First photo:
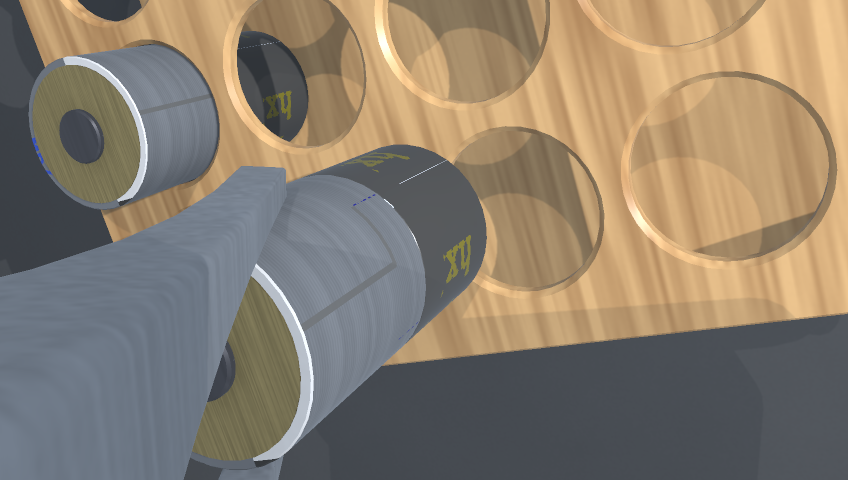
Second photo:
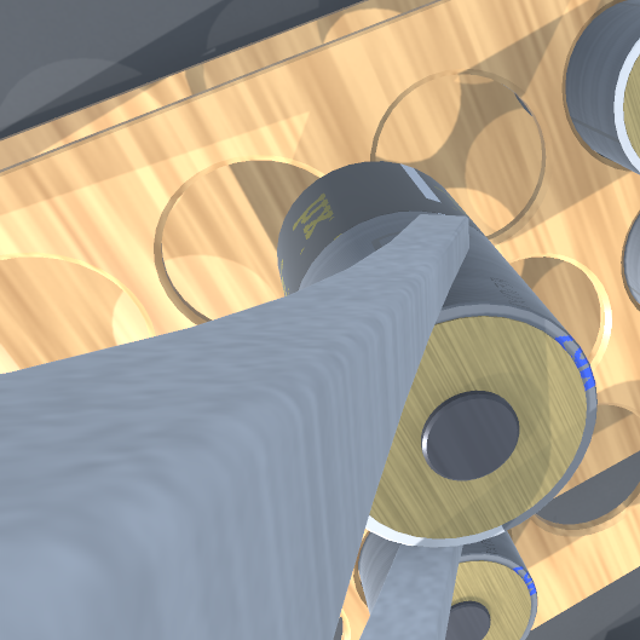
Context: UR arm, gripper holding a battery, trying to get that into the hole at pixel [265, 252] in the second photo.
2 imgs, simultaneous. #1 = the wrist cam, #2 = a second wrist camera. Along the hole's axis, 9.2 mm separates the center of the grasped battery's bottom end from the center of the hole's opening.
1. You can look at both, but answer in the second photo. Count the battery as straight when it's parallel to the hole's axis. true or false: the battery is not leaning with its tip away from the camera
true
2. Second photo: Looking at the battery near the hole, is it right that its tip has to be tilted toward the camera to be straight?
No
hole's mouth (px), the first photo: [514, 215]
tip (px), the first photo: [408, 227]
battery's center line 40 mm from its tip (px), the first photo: [257, 320]
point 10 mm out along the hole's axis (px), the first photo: [493, 234]
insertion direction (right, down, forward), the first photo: [0.41, -0.31, 0.86]
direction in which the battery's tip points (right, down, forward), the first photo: [0.40, -0.27, 0.87]
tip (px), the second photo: [376, 251]
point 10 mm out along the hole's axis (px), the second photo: [270, 275]
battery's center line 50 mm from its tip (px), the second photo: [469, 432]
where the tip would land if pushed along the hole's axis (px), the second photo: [365, 232]
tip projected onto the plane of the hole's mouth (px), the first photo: [431, 210]
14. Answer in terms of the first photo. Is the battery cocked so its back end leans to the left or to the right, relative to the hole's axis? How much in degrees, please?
0°
